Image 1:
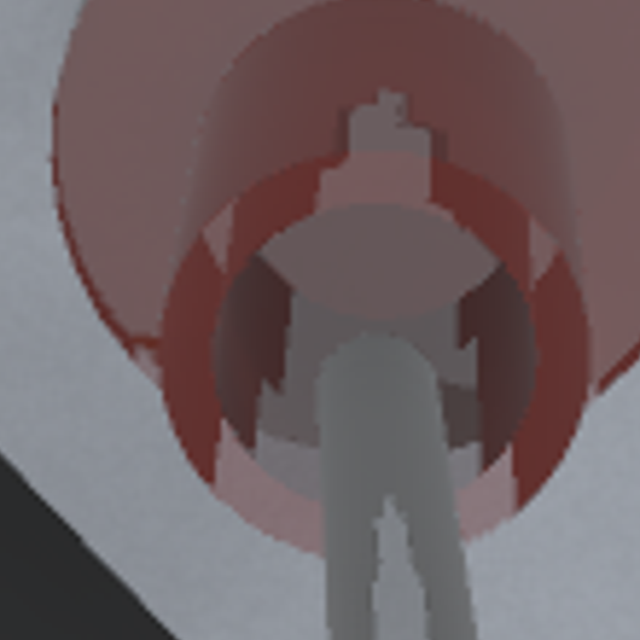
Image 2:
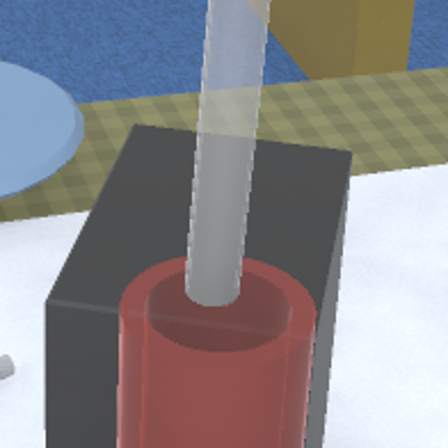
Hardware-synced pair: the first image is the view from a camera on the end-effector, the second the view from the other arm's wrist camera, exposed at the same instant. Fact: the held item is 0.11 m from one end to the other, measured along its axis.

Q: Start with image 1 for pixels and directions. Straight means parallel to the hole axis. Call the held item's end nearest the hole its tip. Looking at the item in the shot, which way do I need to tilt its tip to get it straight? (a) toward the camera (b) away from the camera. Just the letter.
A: a
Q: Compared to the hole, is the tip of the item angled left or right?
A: Left.
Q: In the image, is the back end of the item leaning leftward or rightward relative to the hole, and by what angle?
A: Rightward, 2°
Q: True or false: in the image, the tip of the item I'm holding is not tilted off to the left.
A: False
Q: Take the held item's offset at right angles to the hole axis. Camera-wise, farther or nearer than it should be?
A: Farther
